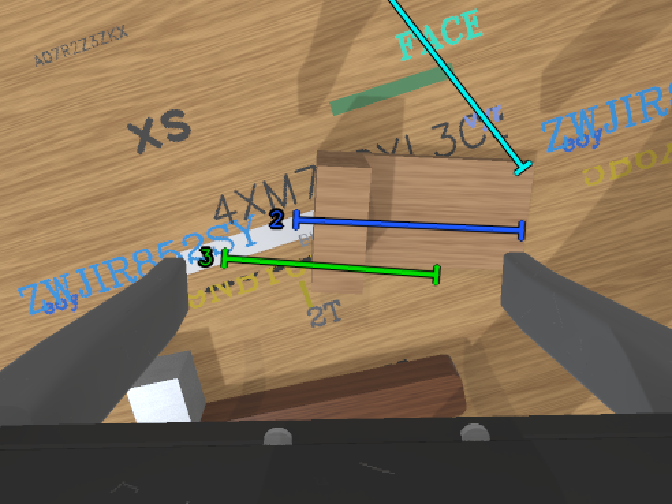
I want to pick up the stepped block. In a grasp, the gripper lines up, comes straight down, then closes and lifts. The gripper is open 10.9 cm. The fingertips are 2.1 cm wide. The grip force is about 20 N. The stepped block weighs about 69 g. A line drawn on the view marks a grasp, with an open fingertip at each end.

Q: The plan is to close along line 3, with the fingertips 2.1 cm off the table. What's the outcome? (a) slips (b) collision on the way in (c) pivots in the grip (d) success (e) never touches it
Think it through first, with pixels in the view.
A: Open fingertips: (224, 258) and (436, 274)
Way in: clear.
The fingers overlap it by 2.6 cm from their tips.
Width at the pads: 2.3 cm
Once gripped, the pads press on it head-on.
Weight: about 69 g
Center of mass: (383, 215), 3.5 cm horizontally from the middle of where it's gripped
The pads can hold that.
Answer: d
